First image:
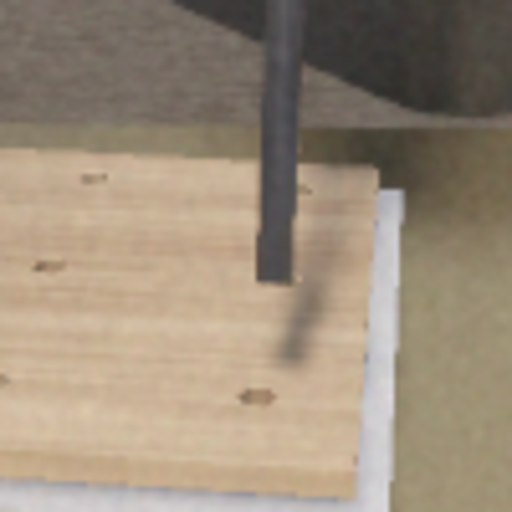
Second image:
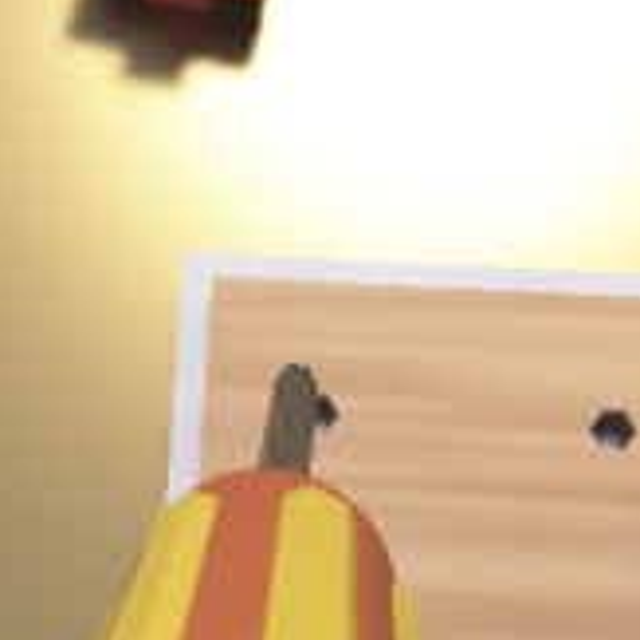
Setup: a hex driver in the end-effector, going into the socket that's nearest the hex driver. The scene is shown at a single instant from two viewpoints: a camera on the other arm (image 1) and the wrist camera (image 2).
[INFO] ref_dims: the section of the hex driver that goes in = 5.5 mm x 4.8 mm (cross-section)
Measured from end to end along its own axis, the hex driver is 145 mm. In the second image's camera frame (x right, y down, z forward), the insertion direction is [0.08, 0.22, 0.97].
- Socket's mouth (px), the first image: (257, 395)
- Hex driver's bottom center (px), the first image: (274, 283)
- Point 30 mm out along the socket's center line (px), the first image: (260, 214)
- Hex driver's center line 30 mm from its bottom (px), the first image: (282, 77)
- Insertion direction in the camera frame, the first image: [-0.03, 0.91, 0.40]
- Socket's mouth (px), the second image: (315, 414)
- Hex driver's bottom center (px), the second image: (296, 382)
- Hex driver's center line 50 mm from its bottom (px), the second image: (281, 486)
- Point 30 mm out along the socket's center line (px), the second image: (312, 381)
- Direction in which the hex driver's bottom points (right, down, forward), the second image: [0.09, -0.14, 0.99]
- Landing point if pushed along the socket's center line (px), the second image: (299, 403)
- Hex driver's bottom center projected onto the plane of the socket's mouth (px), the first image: (271, 400)

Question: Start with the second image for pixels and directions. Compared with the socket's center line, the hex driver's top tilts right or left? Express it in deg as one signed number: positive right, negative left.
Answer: -1

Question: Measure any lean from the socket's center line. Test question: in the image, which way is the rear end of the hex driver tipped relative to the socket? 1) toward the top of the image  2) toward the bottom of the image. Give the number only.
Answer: 2

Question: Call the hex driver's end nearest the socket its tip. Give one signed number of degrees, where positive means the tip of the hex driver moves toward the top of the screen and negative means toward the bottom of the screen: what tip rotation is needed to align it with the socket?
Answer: -21

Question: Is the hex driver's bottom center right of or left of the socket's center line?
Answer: Left

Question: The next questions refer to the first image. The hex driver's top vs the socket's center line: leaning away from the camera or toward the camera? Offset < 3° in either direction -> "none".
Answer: Away

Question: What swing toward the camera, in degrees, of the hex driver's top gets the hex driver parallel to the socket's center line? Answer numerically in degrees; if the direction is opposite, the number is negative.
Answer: +21
